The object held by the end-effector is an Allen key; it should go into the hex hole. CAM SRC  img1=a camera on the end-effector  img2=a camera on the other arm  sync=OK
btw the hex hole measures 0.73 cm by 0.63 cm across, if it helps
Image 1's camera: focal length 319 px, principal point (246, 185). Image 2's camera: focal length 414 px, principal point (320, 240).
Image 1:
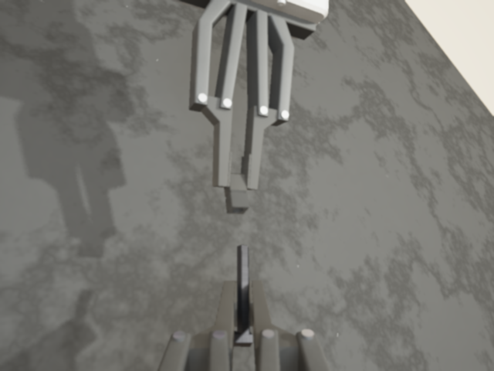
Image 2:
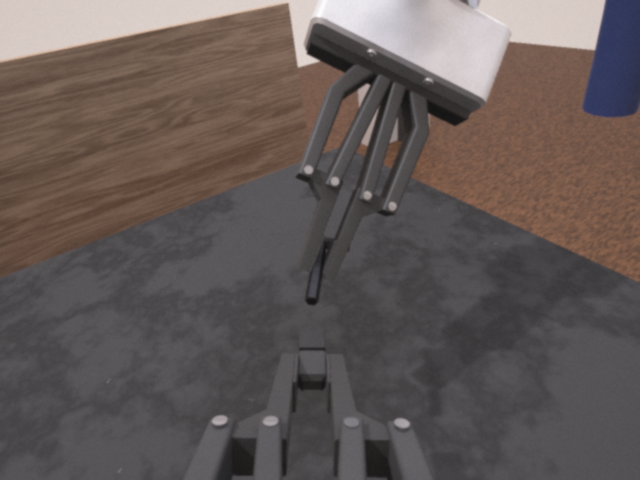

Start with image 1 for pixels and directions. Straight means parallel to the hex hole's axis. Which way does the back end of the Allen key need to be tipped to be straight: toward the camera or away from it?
The back end needs to be tipped away from the camera.
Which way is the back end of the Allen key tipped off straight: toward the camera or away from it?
The back end is tipped toward the camera.
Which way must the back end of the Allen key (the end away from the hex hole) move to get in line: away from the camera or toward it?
Away from the camera
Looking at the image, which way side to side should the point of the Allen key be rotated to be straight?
Left
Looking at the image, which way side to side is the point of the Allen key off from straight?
Right
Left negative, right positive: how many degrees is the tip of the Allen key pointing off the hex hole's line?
7°
